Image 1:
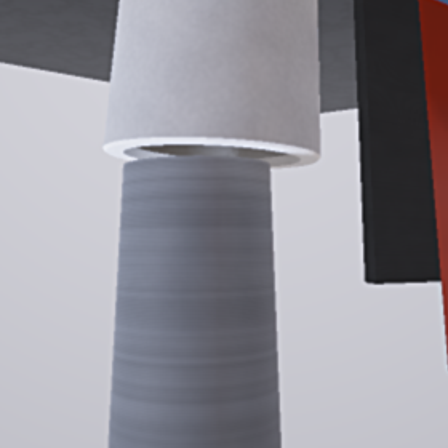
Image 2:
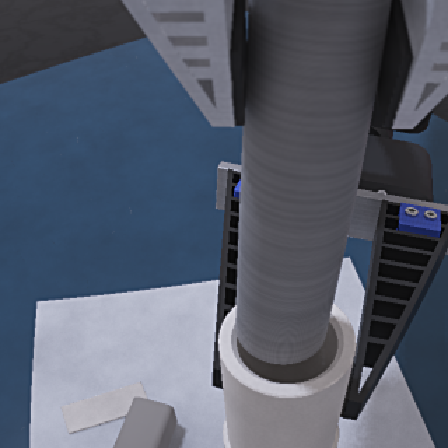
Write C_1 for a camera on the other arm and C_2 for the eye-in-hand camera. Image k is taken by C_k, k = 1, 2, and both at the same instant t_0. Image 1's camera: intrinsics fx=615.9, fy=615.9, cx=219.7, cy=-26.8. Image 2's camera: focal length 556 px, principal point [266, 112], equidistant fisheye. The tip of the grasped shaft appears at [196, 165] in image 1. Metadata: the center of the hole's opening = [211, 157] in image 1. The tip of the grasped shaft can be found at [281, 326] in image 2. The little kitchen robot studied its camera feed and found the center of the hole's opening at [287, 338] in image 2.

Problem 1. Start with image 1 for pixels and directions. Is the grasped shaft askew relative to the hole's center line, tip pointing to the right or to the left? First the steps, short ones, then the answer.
Tip at [196, 165]
30 mm back along its center line: [195, 408]
If it were straight, that would be at [184, 407]
The difference has a component of 11.2 px to the right
At about 7.75 px/mm, that's 11.2 / 7.75 = 1.4 mm
Its tail end leans asin(1.4 / 30) = 3° that way, so its tip points to the left
=> Left
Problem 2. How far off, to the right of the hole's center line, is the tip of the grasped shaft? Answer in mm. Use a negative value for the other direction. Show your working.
Tip at [196, 165], hole at [211, 157]
Gap along the axis ≈ 1.5 mm
Pushed straight in, it lands at [197, 155]
Its miss has a component of 14.4 px to the left
Scale that way ≈ 6.62 px/mm
Offset = 14.4 / 6.62 = 2.2 mm
=> -2.2
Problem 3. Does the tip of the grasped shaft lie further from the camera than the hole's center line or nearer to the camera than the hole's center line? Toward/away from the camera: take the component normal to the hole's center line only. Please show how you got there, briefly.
Image 1: tip at [196, 165], hole at [211, 157]
Image 2: tip at [281, 326], hole at [287, 338]
Let g be the gap along the axis, d the offset away from image 1's camera, and s the offset to the right in image 1
s ≈ -2.2 mm
In image 1 it looks 1.3 mm out along the axis: 0.99 g + 0.12 d = 1.3
In image 2 it looks 2.7 mm out along the axis: 0.58 g - 0.79 d - 0.17 s = 2.7
Solving: g = 1.5 mm, d = -1.8 mm
=> Nearer
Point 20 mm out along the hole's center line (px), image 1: [205, 305]
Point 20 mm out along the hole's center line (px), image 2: [290, 284]
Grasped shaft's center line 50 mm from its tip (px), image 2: [302, 159]
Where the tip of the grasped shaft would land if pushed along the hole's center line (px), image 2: [280, 330]
